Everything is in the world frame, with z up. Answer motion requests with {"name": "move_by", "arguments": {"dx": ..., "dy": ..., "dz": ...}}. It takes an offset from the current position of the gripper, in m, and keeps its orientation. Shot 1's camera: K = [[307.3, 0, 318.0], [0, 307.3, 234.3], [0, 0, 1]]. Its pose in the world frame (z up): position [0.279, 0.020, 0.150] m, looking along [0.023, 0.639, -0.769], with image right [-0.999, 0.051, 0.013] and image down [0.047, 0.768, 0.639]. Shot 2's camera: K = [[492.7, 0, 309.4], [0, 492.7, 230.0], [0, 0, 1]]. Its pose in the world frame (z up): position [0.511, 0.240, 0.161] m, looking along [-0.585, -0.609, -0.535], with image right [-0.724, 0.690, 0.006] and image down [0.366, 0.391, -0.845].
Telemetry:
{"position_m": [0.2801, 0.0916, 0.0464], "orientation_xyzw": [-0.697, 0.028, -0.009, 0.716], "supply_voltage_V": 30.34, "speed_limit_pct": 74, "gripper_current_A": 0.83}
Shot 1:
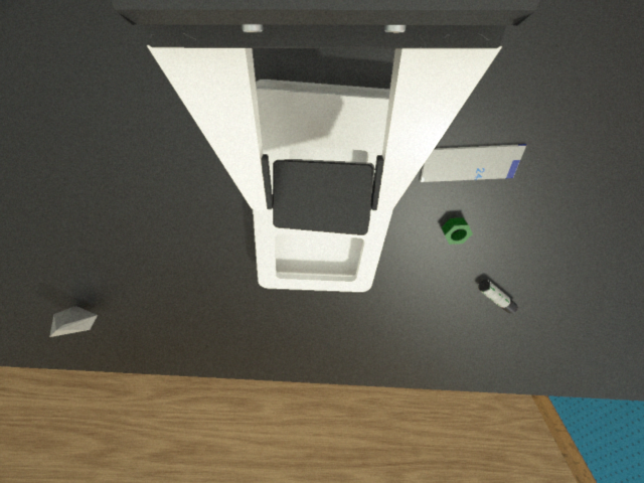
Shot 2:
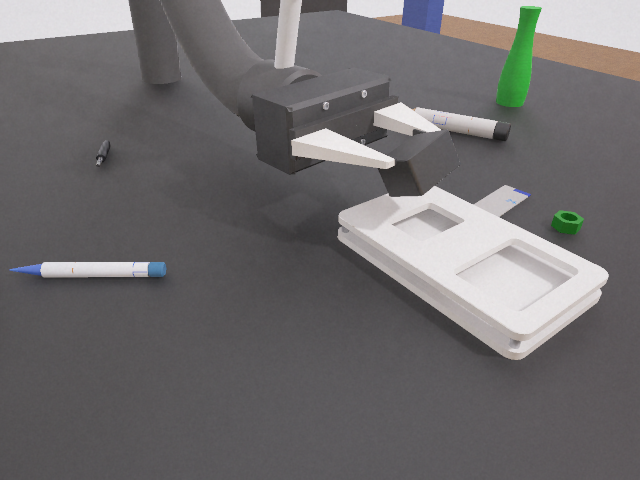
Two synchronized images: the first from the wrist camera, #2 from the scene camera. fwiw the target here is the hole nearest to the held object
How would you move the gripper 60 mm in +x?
{"name": "move_by", "arguments": {"dx": 0.0600, "dy": 0.0000, "dz": 0.0000}}
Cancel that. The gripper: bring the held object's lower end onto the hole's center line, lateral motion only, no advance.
{"name": "move_by", "arguments": {"dx": 0.0004, "dy": 0.0050, "dz": 0.0000}}
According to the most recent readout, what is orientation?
[-0.697, 0.028, -0.009, 0.716]
